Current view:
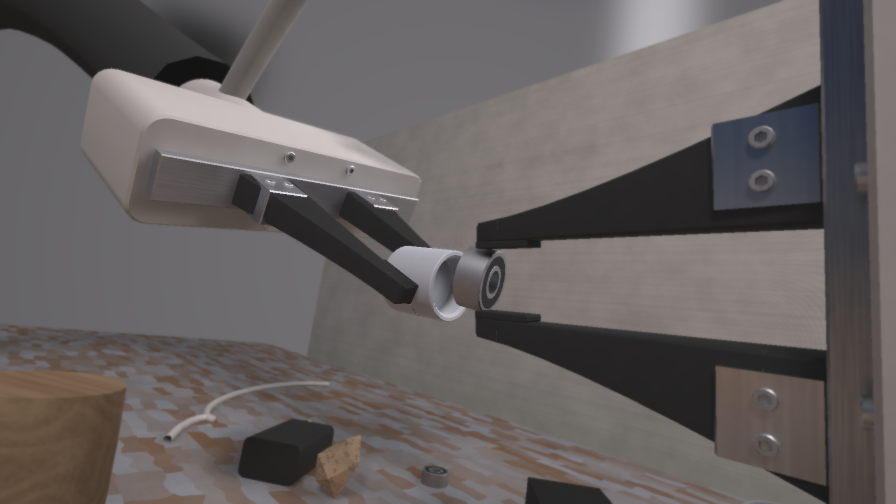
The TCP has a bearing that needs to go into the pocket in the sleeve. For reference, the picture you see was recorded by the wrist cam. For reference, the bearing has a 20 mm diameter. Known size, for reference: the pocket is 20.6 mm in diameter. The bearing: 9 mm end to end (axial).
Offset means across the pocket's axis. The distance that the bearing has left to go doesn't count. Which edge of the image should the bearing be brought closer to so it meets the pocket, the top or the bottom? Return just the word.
bottom
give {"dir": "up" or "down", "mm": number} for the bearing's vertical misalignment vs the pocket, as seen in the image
{"dir": "up", "mm": 4.3}
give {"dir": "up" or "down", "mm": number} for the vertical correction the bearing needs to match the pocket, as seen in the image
{"dir": "down", "mm": 4.3}
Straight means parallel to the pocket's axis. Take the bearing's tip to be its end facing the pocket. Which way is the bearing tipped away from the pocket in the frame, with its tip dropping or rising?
rising
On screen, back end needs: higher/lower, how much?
Higher, 6.0°
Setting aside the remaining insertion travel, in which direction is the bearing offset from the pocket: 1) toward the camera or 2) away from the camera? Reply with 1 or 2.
1
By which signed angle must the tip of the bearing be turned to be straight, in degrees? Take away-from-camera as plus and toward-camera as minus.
+10.3°
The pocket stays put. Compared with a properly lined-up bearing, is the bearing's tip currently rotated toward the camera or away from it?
The tip is rotated 10.3° toward the camera.
